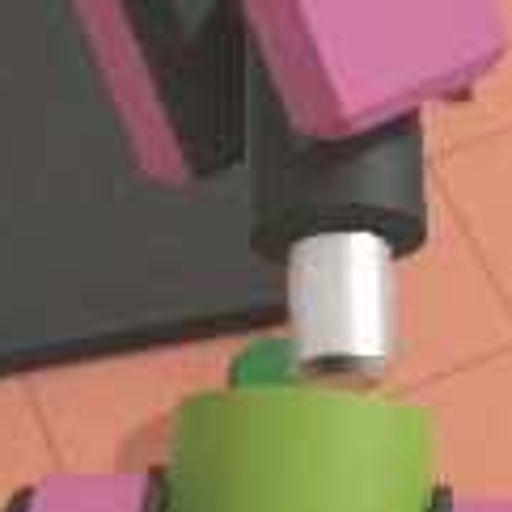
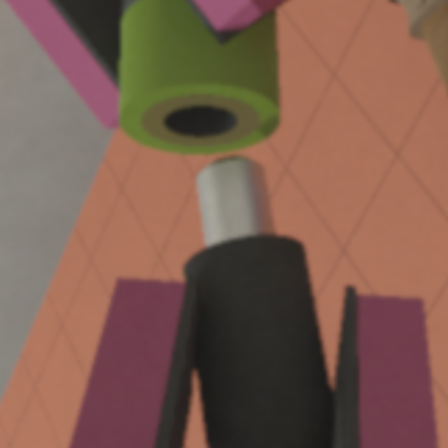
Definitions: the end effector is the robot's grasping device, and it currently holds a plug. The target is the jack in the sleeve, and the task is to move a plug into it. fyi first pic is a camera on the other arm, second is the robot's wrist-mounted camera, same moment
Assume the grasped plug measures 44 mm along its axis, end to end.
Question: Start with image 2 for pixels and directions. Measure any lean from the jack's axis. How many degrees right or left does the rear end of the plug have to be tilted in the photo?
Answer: 7° left.
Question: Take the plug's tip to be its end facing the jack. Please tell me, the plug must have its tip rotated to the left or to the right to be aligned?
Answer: To the right.
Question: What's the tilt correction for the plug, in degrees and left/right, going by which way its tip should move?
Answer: 7° right
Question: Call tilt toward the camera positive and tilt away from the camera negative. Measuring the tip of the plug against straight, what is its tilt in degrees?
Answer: -2°
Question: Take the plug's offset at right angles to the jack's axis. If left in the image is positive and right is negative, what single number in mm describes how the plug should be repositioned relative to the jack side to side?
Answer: +4 mm
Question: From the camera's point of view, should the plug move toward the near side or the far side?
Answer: Toward the near side.
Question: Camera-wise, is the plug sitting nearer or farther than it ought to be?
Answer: farther
